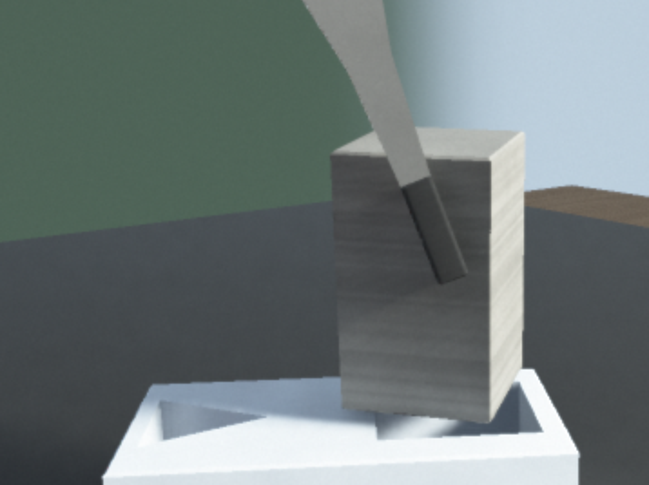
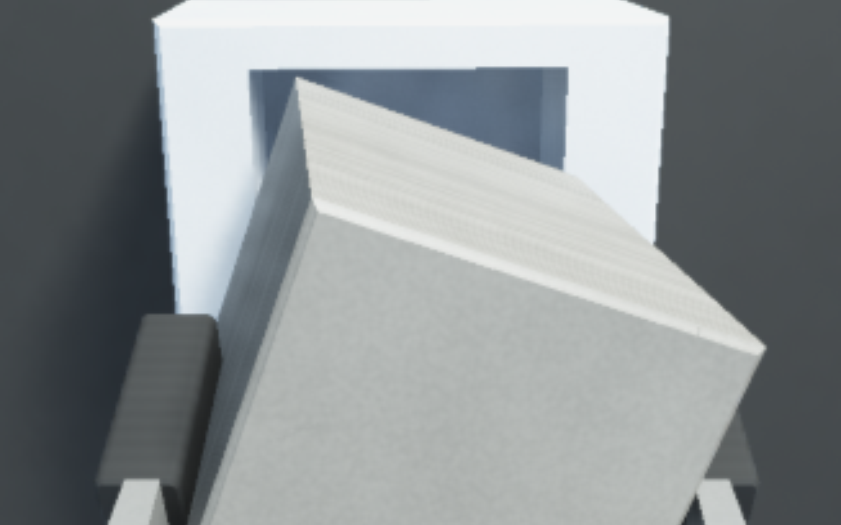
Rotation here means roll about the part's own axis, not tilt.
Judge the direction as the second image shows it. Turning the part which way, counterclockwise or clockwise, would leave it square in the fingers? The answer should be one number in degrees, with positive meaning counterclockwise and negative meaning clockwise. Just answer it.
20
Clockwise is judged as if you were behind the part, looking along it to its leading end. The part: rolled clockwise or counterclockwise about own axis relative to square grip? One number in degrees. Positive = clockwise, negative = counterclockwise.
20
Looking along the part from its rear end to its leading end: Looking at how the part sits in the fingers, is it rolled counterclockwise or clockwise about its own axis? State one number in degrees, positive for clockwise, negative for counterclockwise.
20
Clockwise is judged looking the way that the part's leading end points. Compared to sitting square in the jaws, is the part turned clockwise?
Yes
